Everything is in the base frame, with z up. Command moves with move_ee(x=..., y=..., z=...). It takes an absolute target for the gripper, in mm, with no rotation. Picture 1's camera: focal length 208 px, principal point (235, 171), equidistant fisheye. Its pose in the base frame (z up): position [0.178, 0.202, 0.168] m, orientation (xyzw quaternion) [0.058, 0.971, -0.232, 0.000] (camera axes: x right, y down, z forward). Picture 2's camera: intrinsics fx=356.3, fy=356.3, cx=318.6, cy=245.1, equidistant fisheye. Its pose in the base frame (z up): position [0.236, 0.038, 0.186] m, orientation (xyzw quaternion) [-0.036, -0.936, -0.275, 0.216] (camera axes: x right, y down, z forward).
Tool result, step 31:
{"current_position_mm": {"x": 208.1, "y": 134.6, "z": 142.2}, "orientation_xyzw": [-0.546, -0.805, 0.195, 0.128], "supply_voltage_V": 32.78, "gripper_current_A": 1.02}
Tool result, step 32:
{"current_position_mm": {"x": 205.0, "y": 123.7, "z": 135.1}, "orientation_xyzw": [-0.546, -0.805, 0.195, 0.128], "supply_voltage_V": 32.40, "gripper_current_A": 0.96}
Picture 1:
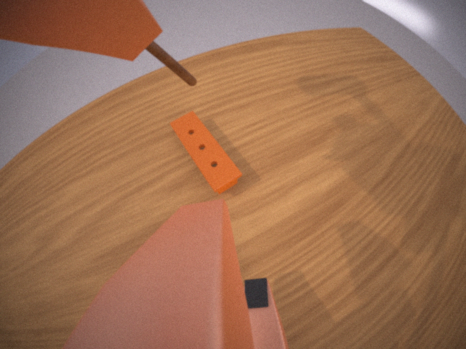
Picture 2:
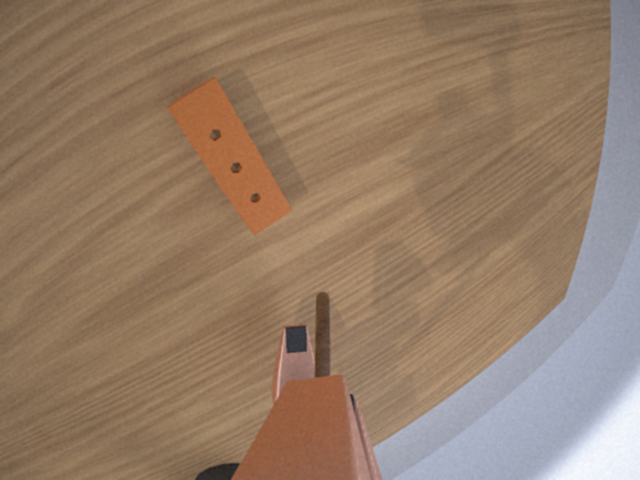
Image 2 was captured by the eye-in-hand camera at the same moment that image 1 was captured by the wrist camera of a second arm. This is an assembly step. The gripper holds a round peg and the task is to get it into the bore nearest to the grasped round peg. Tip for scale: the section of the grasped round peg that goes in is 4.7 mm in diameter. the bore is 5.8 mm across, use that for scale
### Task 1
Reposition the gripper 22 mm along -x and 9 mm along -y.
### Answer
move_ee(x=183.0, y=114.7, z=135.1)
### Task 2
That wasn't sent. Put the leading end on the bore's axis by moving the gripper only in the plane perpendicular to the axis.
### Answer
move_ee(x=204.6, y=123.8, z=135.1)
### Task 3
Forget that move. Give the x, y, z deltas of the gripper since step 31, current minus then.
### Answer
{"x": -3.1, "y": -10.9, "z": -7.1}
